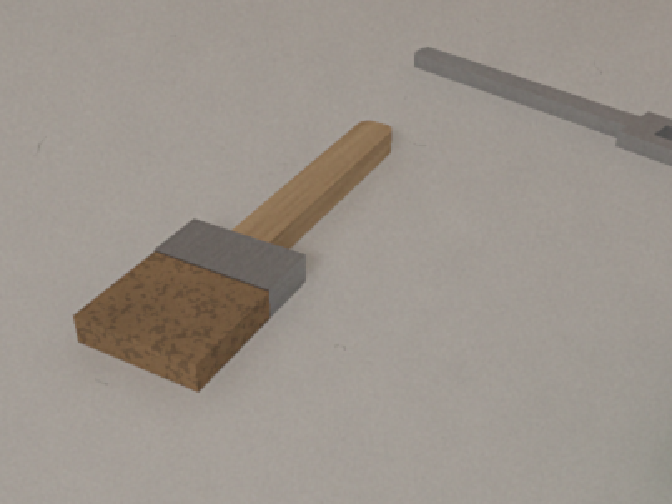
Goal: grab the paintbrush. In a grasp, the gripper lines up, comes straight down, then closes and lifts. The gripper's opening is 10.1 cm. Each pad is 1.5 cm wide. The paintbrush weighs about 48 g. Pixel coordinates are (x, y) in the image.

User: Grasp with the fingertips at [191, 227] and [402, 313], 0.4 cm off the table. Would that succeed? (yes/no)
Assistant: yes
